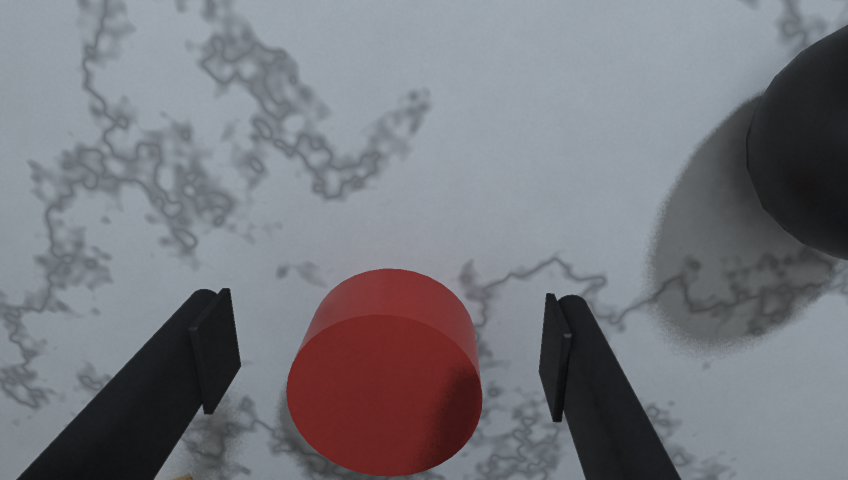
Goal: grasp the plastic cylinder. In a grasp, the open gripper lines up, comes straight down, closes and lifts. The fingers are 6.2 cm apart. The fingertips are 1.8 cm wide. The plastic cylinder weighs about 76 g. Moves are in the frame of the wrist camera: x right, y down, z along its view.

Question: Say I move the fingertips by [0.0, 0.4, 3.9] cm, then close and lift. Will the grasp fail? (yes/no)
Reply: yes
